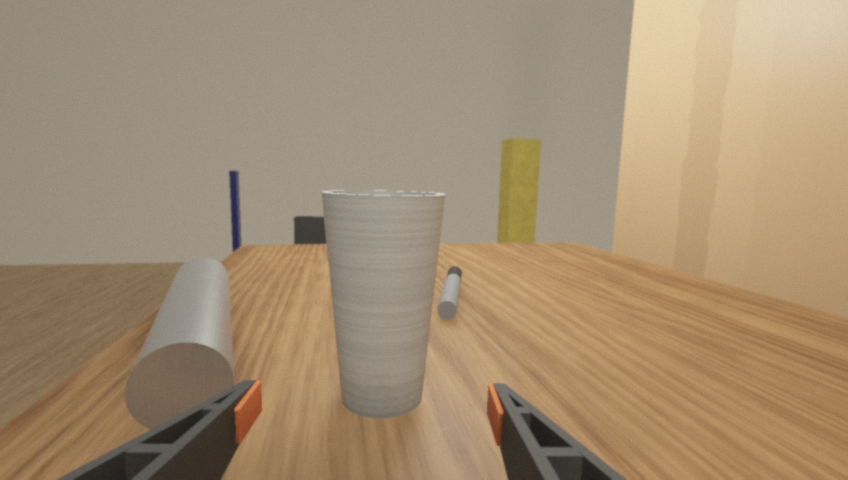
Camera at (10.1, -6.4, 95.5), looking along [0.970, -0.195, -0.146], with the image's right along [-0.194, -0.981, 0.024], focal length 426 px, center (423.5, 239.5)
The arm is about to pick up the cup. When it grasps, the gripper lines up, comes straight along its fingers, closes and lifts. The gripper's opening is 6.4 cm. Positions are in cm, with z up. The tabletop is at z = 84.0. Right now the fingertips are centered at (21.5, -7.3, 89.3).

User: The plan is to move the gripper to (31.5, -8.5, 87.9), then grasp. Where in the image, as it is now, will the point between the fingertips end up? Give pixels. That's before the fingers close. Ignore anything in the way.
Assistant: (381, 322)

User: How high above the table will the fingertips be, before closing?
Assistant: 3.9 cm

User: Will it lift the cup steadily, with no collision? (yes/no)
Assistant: yes
